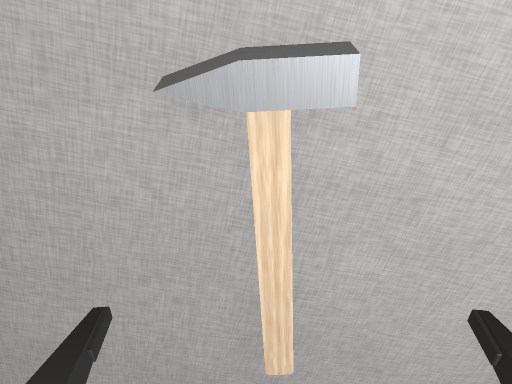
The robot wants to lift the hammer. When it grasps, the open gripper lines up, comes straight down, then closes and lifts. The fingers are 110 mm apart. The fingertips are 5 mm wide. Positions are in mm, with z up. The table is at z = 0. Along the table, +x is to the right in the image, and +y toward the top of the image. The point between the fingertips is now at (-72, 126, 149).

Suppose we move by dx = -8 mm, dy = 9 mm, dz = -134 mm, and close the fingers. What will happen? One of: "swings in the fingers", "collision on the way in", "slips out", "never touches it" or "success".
success

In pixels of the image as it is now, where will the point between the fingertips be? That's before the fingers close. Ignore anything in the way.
(262, 118)

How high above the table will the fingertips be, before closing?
16 mm

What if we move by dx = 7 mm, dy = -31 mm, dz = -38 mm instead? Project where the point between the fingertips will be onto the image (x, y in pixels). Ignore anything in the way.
(297, 291)

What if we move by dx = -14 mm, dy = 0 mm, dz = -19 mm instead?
(246, 269)

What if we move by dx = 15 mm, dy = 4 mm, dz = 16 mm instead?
(351, 350)

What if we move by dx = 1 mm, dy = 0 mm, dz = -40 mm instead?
(285, 231)

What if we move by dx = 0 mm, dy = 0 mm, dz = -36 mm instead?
(283, 238)

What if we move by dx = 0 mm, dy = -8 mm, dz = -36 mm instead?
(283, 254)

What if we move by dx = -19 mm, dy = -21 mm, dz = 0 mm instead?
(231, 354)

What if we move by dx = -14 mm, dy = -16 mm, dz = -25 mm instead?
(247, 288)
